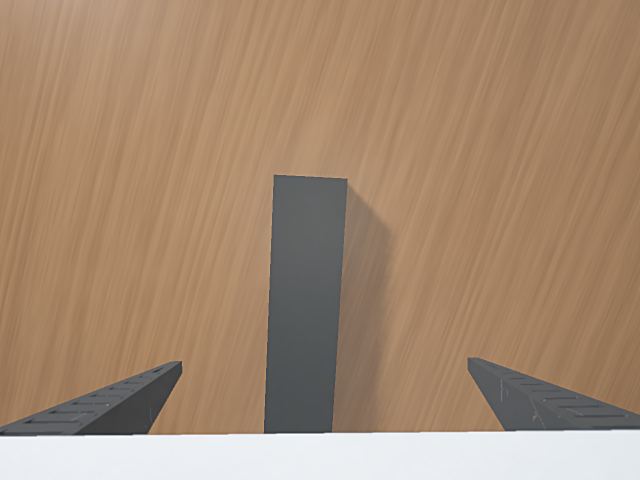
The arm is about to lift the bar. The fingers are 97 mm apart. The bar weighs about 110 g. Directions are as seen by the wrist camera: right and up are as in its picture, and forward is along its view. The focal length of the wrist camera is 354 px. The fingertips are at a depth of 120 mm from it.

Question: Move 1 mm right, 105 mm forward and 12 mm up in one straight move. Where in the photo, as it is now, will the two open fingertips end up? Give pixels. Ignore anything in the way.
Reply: [247, 289] and [399, 287]

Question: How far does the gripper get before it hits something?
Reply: About 96 mm

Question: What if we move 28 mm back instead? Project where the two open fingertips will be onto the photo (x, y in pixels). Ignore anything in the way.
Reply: [140, 406] and [512, 402]

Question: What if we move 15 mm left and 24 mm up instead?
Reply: [139, 297] and [424, 293]

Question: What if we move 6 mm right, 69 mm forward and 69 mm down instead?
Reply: [243, 449] and [424, 447]

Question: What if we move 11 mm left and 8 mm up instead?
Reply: [149, 342] and [434, 339]
